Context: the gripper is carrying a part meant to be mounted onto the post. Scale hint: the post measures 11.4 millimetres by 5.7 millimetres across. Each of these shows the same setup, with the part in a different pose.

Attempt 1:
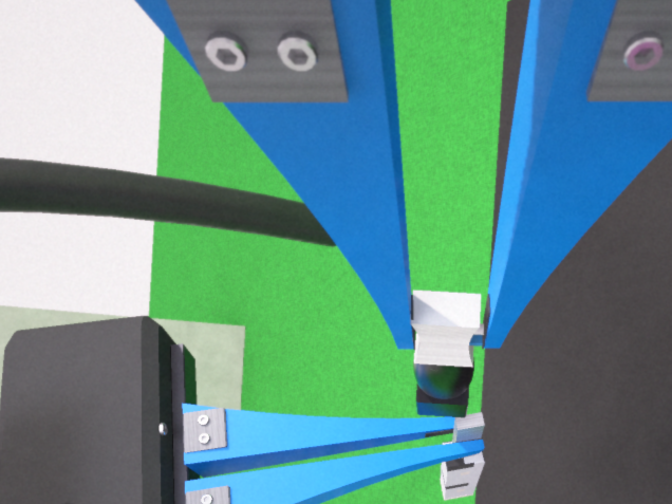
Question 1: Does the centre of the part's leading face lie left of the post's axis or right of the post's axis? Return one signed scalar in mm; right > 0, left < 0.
-12
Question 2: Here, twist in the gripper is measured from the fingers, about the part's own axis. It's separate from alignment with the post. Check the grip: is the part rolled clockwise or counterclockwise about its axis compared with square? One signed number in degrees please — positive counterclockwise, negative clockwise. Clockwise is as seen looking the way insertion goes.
-4
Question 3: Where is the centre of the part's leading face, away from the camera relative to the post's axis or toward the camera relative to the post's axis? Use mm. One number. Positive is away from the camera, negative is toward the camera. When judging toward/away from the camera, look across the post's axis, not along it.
4

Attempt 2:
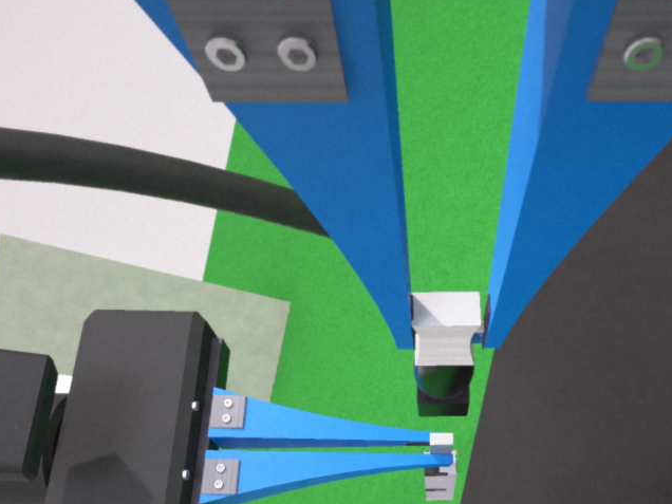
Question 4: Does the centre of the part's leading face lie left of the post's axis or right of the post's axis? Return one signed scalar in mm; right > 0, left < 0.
0
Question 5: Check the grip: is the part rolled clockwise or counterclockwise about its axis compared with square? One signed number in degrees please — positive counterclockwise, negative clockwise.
0
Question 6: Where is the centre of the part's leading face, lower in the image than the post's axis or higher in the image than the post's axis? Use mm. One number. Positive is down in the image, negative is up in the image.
0

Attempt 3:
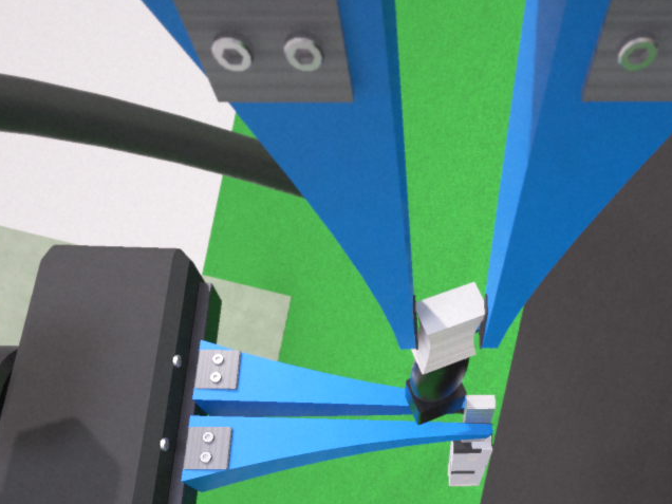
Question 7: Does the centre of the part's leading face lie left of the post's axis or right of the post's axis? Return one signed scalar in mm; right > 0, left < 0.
-19
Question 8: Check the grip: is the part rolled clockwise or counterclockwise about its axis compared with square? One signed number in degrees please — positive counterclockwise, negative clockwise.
23
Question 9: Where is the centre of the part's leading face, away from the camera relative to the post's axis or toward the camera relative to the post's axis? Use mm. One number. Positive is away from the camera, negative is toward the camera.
-3

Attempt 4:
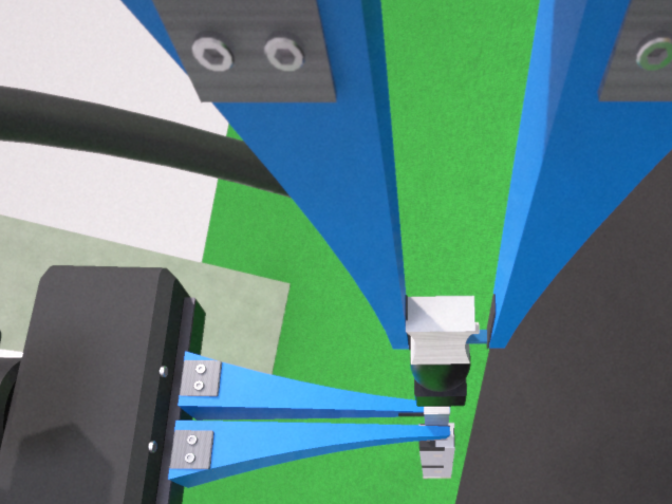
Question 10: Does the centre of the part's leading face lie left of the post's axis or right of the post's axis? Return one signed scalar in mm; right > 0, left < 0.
2
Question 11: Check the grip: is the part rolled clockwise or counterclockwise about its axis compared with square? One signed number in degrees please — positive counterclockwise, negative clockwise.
0
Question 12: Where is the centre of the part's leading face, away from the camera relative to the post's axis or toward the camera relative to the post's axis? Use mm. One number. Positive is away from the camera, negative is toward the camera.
-1

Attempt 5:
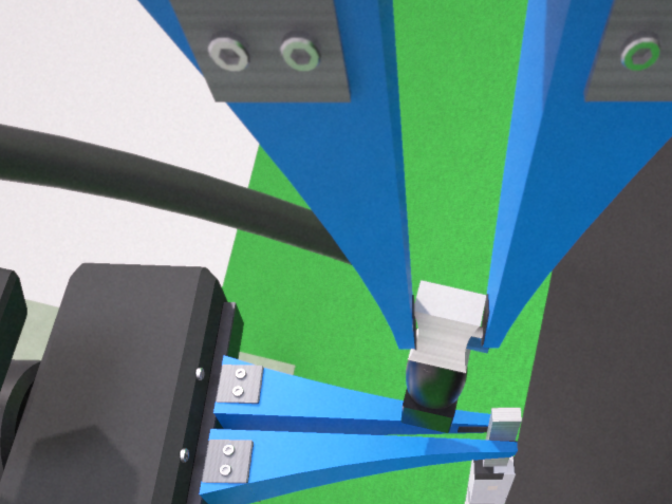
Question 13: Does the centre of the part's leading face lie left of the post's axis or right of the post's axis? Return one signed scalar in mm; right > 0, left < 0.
-31
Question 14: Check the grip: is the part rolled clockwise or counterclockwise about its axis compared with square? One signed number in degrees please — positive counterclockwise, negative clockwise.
-13

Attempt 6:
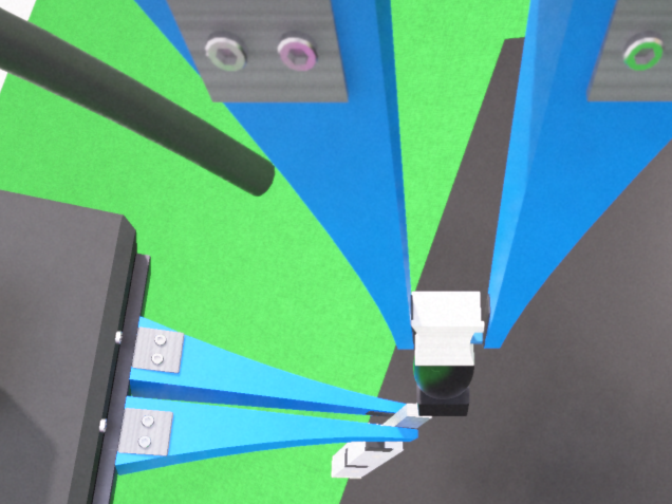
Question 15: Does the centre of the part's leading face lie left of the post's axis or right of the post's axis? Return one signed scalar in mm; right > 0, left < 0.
0
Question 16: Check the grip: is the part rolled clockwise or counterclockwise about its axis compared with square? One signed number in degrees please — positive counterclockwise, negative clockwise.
-1
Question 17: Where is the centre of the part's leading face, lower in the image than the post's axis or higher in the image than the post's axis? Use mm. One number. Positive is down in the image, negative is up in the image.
3

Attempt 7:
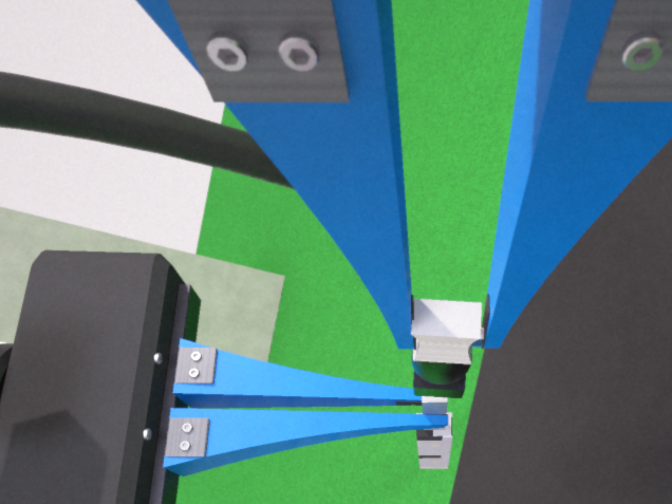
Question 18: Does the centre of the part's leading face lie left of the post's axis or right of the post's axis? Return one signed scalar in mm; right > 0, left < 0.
2
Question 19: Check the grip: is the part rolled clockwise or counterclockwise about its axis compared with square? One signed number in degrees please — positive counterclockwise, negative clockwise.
-4
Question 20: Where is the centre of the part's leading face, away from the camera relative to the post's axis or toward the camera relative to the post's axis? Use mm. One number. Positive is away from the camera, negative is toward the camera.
-1

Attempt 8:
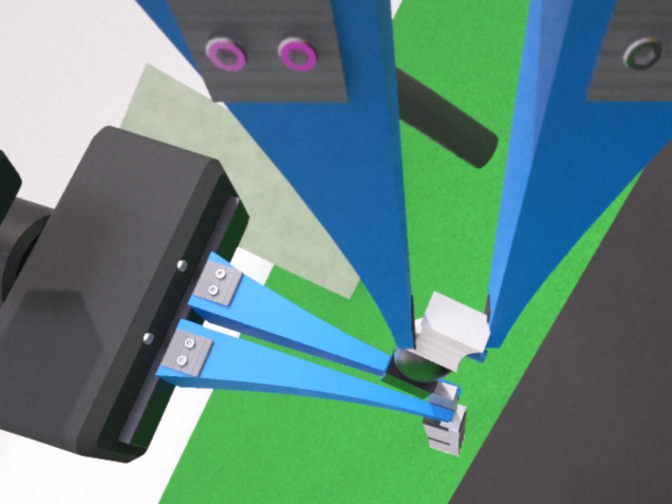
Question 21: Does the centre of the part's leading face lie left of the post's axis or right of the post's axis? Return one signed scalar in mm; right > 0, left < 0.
-13
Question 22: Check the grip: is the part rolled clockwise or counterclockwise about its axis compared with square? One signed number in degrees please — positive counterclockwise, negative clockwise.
-23
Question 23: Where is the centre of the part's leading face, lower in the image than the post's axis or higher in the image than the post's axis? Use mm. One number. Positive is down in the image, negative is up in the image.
-5
